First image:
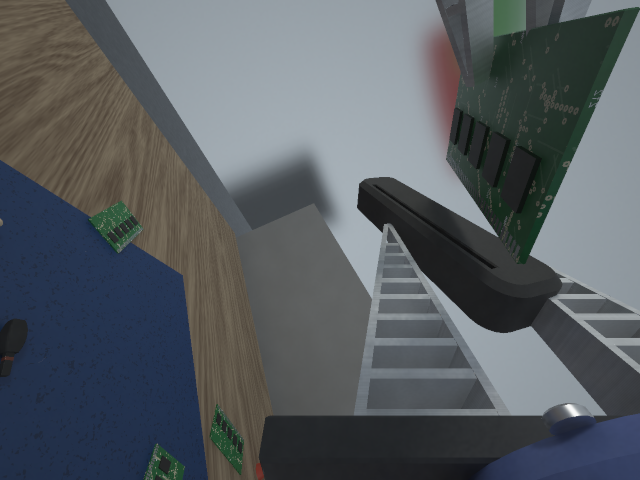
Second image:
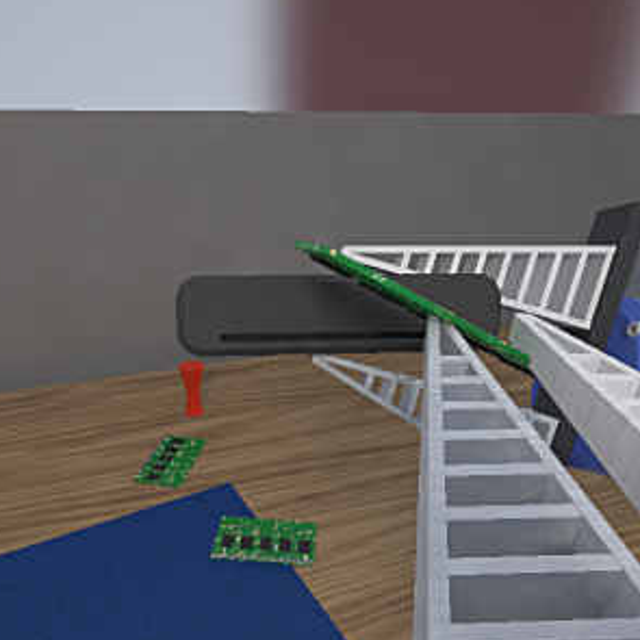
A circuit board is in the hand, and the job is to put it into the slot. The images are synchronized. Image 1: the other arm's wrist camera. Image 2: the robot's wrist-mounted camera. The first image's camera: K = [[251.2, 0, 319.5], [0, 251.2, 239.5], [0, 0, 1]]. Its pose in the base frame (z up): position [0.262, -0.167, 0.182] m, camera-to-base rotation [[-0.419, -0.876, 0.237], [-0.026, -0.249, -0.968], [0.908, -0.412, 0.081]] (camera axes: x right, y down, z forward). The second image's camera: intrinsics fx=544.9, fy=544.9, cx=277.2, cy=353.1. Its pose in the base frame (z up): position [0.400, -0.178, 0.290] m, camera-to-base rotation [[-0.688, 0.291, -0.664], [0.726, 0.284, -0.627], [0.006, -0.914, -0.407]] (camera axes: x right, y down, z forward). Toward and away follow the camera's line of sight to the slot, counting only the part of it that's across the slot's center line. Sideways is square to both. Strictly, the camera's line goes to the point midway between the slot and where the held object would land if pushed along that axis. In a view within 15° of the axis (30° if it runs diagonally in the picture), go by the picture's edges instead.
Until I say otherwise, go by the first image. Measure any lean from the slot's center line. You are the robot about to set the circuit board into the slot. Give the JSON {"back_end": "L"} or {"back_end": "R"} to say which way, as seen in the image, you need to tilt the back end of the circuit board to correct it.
{"back_end": "R"}
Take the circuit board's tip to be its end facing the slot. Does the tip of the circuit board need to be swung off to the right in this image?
No.
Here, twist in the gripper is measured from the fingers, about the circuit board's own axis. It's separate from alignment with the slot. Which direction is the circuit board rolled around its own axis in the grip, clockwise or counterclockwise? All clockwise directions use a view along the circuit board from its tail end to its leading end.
Clockwise
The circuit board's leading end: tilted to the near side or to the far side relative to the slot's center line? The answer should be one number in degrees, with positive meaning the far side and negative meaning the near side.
6
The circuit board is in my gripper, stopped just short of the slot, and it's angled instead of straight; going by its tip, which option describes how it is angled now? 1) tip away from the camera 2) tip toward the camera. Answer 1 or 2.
1
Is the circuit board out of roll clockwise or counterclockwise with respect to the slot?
Clockwise
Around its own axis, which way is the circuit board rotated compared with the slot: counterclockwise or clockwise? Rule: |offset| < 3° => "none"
Clockwise
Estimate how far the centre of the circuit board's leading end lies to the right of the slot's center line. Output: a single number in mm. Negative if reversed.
16.4
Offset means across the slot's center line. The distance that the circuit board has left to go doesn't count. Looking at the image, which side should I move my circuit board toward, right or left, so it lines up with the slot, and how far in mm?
Left, 16.4 mm
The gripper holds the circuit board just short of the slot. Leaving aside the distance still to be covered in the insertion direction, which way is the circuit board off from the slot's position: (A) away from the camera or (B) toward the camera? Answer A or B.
B
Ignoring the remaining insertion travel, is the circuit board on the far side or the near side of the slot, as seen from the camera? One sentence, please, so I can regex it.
It is on the near side.
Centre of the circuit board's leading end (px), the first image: (471, 194)
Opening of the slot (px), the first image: (416, 213)
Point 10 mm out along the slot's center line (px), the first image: (421, 189)
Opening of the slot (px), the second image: (348, 336)
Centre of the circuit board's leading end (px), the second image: (412, 307)
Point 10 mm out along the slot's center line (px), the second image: (356, 338)
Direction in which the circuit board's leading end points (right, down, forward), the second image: [-0.11, -0.22, 0.97]
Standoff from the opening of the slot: 12.8 mm
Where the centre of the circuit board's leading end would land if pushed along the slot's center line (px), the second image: (397, 307)
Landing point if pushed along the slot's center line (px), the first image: (460, 227)
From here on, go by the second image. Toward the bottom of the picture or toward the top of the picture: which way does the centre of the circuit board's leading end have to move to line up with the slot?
Down
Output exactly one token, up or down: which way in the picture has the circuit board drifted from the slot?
up
